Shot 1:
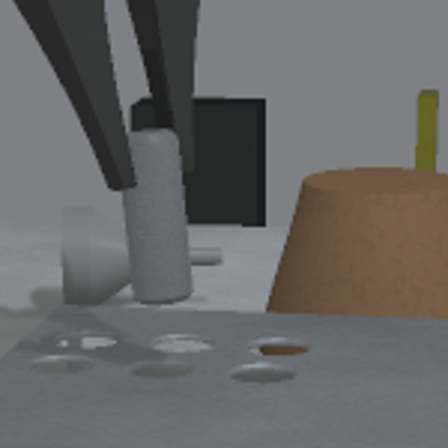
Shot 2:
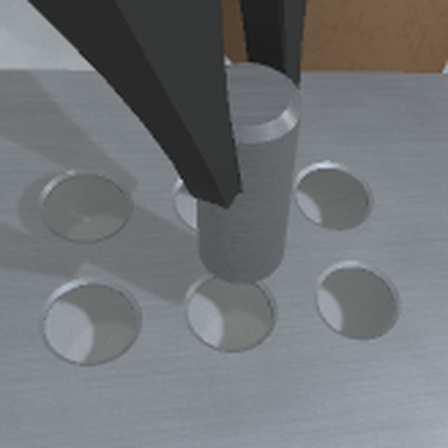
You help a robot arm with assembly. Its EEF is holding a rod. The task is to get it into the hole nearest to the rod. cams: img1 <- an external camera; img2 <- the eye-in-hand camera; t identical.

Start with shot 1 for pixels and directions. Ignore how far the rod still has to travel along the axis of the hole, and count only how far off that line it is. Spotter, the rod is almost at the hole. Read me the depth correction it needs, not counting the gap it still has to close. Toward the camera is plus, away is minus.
+3 mm
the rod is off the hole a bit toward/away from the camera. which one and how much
away, 3 mm
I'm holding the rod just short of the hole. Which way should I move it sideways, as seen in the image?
Left.
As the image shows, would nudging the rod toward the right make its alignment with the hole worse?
Yes
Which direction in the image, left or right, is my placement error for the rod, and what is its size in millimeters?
Right, 1 mm
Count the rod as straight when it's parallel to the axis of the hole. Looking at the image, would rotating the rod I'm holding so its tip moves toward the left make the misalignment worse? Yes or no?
No
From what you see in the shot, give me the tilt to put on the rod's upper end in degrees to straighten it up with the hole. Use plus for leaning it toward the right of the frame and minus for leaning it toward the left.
5°
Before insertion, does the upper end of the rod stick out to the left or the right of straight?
left
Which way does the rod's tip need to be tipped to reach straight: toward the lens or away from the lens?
Away from the lens, by 3°.
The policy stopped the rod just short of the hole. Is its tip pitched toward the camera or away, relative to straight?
Its tip is pitched toward the camera.
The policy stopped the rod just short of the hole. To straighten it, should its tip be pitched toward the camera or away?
Its tip should be pitched away from the camera.
